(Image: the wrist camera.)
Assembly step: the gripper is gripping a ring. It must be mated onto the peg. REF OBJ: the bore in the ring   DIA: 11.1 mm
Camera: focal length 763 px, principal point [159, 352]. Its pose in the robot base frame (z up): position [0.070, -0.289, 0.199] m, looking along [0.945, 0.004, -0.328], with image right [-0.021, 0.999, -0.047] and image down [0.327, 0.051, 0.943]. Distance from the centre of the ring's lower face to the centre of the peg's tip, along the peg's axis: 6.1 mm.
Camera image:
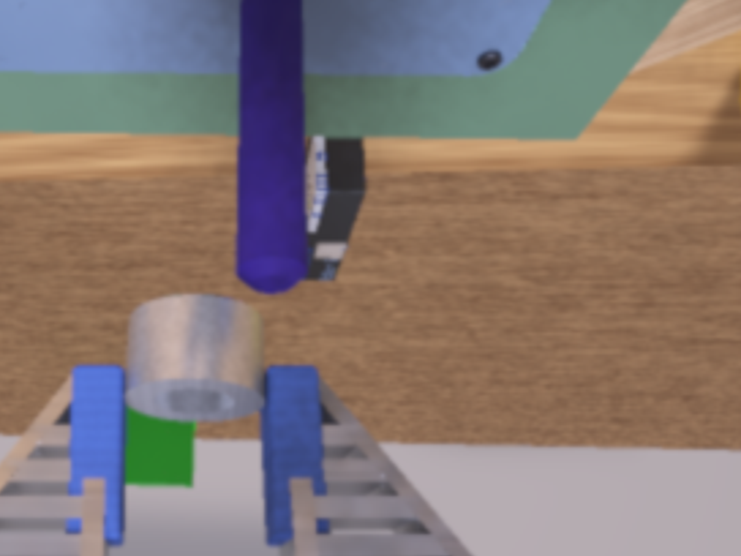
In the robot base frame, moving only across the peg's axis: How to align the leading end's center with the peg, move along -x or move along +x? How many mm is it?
-x, 0.6 mm
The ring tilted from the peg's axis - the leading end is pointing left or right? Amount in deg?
0 degrees
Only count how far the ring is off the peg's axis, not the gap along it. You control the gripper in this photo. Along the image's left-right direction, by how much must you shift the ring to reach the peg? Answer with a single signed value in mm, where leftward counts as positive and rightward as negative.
-10.7 mm
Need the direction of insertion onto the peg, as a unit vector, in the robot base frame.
[0.00, 0.00, -1.00]
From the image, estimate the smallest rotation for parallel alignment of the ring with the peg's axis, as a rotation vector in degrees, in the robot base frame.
[0, 2, 0]
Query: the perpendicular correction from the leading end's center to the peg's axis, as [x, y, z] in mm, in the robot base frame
[-0.6, 10.7, 0.0]
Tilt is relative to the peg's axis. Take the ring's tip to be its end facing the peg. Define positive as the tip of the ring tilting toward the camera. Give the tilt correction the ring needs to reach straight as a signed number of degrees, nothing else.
2
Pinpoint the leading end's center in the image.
[196, 322]
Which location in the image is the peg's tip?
[271, 285]
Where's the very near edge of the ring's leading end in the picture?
[193, 292]
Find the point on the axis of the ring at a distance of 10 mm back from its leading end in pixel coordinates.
[194, 388]
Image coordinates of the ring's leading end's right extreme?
[264, 322]
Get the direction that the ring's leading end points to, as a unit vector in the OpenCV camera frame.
[0.04, -0.93, 0.36]
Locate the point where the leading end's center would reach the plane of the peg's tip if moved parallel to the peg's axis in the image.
[197, 283]
